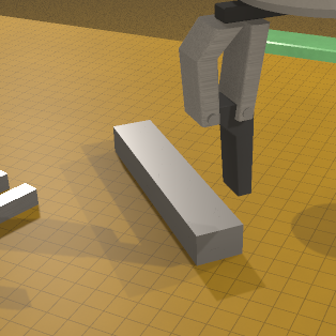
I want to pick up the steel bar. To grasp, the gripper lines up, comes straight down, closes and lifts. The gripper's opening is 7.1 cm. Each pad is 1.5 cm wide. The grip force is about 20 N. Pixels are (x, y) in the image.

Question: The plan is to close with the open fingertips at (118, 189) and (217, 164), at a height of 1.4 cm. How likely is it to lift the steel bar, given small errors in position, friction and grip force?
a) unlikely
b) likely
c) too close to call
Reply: b
